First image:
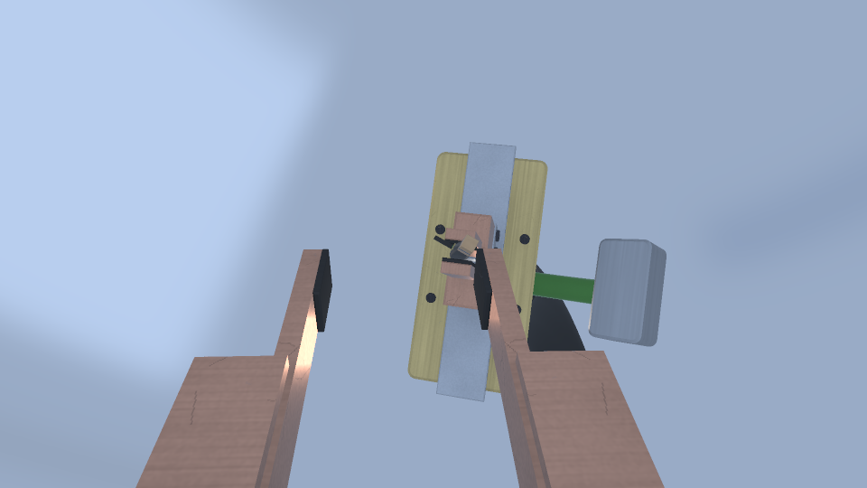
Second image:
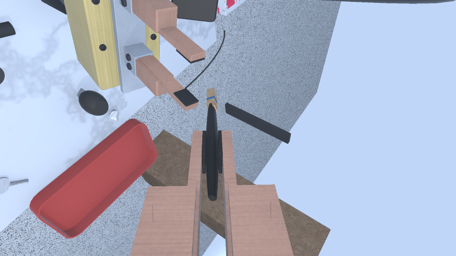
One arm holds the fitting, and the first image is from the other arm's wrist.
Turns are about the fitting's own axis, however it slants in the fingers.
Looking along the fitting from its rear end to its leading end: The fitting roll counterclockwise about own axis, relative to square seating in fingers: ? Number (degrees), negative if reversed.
22
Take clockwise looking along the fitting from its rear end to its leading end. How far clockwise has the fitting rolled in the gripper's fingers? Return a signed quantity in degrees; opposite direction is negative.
-22
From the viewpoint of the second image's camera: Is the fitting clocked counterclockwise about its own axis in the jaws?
yes
